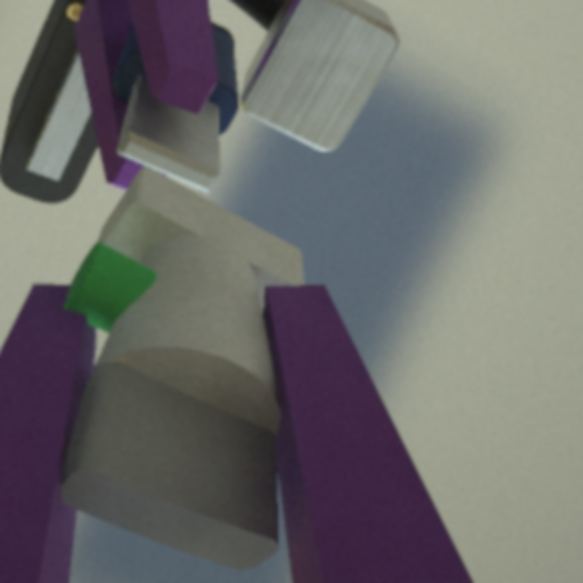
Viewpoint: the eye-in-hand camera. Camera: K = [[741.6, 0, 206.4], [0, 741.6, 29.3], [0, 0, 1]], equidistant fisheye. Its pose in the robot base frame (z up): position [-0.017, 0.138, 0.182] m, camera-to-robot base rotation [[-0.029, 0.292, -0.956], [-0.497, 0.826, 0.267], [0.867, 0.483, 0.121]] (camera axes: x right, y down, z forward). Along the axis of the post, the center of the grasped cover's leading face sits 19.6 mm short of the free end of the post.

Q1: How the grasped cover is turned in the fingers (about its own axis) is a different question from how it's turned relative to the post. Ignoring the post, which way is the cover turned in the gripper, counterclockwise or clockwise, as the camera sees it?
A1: It's turned clockwise in the gripper.

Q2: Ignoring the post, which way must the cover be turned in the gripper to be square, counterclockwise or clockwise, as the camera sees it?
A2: It must be turned counterclockwise in the gripper.

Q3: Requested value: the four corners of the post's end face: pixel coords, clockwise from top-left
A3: (128, 139), (215, 177), (207, 190), (121, 153)

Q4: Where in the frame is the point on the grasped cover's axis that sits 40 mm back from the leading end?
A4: (172, 502)

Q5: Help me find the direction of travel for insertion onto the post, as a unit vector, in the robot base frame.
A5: [-1.00, 0.00, -0.03]

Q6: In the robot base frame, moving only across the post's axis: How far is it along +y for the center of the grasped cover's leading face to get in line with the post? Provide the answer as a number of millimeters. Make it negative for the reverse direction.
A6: 2

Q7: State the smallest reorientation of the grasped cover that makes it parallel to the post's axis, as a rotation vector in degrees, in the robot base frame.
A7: [0, -3, 0]

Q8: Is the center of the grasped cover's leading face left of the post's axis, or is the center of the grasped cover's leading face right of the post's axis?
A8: right

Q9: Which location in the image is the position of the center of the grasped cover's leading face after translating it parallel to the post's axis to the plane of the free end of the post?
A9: (203, 166)

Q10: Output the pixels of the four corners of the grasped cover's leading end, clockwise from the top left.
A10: (144, 162), (303, 249), (253, 310), (100, 229)

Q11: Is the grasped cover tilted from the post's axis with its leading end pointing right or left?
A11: right

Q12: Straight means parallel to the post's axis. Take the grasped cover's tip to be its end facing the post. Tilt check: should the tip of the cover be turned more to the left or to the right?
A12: left

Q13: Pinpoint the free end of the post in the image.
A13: (168, 165)

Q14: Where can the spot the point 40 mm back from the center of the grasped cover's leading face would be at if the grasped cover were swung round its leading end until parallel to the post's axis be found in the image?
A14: (196, 509)

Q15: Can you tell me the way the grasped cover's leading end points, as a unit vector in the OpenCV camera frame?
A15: [0.05, -0.28, 0.96]

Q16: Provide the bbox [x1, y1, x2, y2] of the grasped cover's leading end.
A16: [100, 162, 303, 310]

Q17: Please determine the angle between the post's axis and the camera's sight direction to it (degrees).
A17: 28 degrees

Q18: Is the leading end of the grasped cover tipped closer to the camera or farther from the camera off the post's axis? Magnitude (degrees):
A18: farther, 1 degree

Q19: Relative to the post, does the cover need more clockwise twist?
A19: No.

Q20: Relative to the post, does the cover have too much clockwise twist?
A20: Yes.

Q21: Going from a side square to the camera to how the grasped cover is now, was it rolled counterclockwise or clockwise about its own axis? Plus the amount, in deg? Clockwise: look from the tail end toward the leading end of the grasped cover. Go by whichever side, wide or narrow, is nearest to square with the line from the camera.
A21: clockwise, 26 degrees

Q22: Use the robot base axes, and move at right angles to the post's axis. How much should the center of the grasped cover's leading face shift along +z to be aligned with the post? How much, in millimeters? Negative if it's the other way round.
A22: -4

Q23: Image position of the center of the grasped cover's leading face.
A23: (201, 241)

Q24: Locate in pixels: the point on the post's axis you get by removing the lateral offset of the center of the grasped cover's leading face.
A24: (160, 240)
